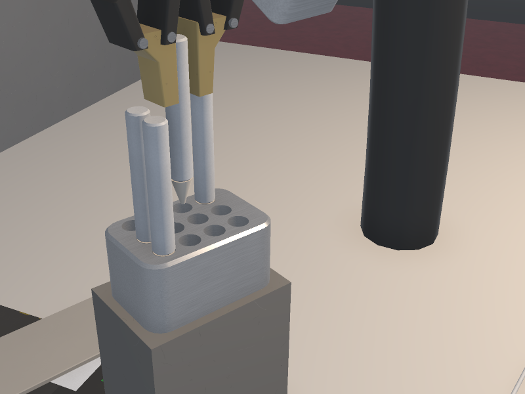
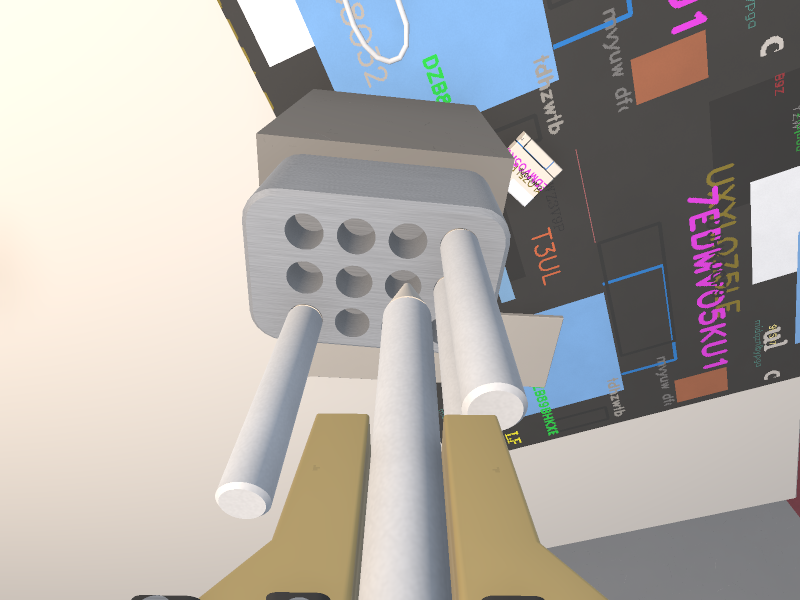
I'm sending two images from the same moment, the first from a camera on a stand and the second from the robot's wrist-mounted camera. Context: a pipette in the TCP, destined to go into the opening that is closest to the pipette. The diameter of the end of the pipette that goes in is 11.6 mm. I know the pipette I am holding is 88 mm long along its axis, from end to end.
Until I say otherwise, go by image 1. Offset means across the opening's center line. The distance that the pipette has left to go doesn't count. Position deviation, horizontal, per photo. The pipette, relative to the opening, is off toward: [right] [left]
Left
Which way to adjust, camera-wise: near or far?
Near.
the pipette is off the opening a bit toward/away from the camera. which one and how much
away, 4 mm
